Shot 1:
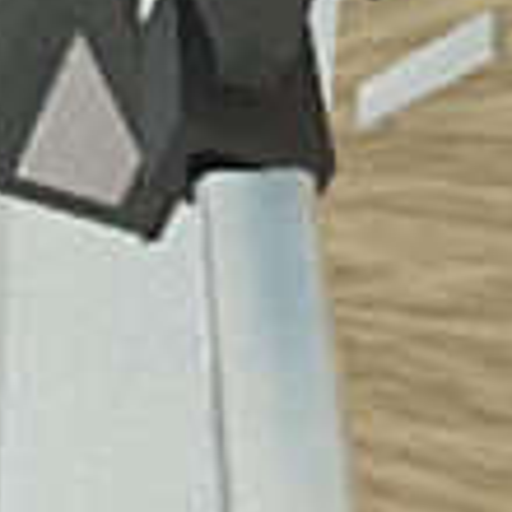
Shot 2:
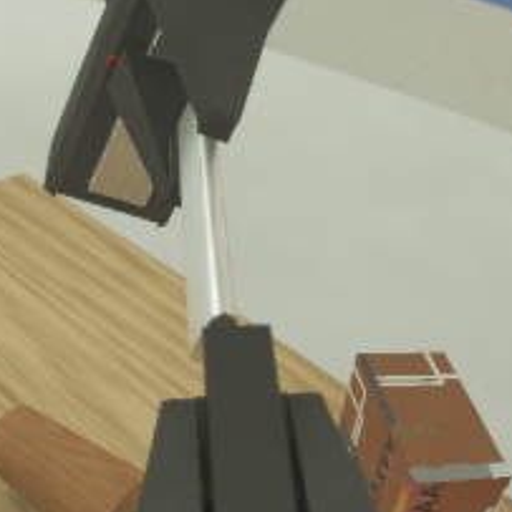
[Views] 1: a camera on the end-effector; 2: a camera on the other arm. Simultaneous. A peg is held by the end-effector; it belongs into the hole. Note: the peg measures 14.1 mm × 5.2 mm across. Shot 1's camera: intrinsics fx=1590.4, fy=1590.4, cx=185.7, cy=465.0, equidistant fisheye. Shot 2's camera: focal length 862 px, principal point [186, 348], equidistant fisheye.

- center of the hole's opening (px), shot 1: [240, 179]
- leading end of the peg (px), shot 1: [255, 189]
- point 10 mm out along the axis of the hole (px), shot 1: [245, 230]
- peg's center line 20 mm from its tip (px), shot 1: [267, 301]
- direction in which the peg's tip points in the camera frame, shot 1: [-0.03, -0.73, 0.69]
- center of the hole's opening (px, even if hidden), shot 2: [235, 366]
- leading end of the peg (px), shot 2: [213, 339]
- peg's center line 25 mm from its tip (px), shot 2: [205, 250]
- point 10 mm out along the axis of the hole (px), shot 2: [231, 325]
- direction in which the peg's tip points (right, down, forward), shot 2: [0.04, 0.73, -0.69]
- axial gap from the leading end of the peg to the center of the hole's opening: 6.6 mm
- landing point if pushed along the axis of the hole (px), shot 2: [215, 366]
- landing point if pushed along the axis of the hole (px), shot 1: [252, 156]

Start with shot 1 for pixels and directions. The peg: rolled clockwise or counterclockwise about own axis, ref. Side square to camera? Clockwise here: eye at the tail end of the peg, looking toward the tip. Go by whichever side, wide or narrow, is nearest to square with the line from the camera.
clockwise

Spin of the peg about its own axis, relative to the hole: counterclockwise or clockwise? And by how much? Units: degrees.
25° counterclockwise

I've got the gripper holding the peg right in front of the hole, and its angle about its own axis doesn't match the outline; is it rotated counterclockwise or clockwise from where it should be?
It's rotated 25° counterclockwise from where it should be.

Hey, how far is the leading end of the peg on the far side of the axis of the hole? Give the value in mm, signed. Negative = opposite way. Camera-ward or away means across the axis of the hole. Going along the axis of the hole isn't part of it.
-3.3

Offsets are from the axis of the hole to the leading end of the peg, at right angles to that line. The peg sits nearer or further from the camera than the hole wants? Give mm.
Nearer, 3.3 mm.

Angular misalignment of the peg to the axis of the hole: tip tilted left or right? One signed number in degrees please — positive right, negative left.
0

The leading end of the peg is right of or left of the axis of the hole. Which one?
right

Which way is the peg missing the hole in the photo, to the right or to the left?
It's missing it to the right.
